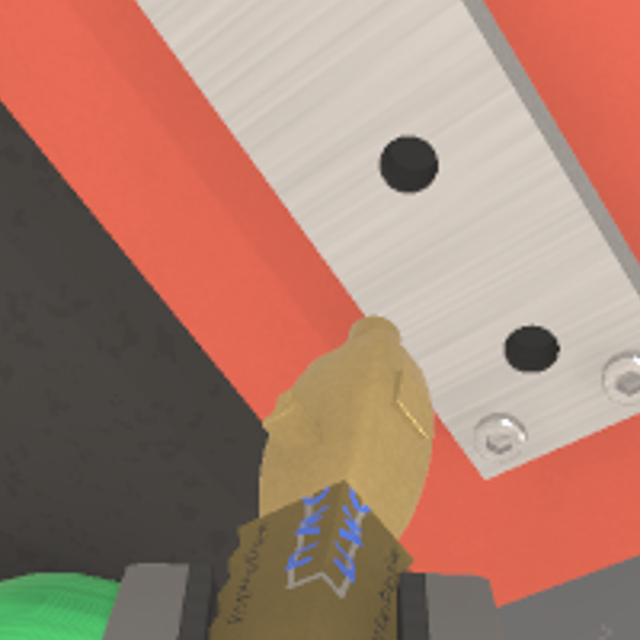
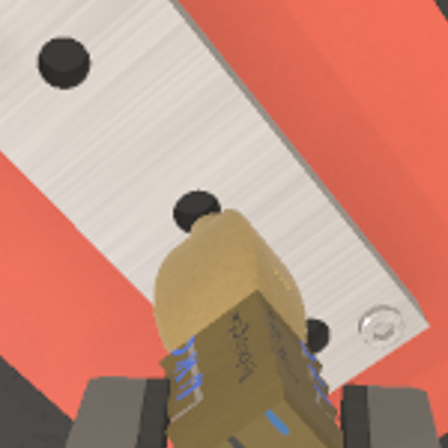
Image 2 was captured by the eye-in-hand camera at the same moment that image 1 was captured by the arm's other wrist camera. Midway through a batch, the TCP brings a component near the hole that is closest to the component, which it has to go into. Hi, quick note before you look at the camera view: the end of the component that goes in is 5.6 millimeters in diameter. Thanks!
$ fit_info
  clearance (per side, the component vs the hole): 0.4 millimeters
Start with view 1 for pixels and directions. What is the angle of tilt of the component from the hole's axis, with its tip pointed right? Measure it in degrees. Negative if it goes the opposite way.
-3
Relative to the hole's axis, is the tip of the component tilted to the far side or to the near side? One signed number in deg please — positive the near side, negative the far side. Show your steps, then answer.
Tip at (375, 336)
30 mm back along its center line: (328, 533)
If it were straight, that would be at (319, 511)
The difference has a component of 18.3 px to the far side
At about 8.5 px/mm, that's 18.3 / 8.5 = 2.2 mm
Its rear end leans asin(2.2 / 30) = 4° that way, so its tip points to the near side
Answer: 4
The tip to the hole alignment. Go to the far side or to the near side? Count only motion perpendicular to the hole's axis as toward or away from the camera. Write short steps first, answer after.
View 1: tip at (375, 336), hole at (408, 165)
View 2: tip at (212, 234), hole at (197, 212)
Let g be the gap along the axis, d the offset away from view 1's camera, and s the offset to the right in view 1
s ≈ 2.4 mm
In view 1 it looks 17.0 mm out along the axis: 0.42 g + 0.91 d - 0.02 s = 17.0
In view 2 it looks 2.9 mm out along the axis: 0.46 g - 0.81 d - 0.37 s = 2.9
Solving: g = 22.7 mm, d = 8.2 mm
Answer: Near side
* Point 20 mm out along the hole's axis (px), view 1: (379, 249)
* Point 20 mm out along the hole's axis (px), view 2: (213, 285)
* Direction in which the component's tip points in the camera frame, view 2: [-0.06, -0.55, 0.83]
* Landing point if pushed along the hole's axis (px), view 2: (193, 154)
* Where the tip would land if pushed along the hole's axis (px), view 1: (407, 236)
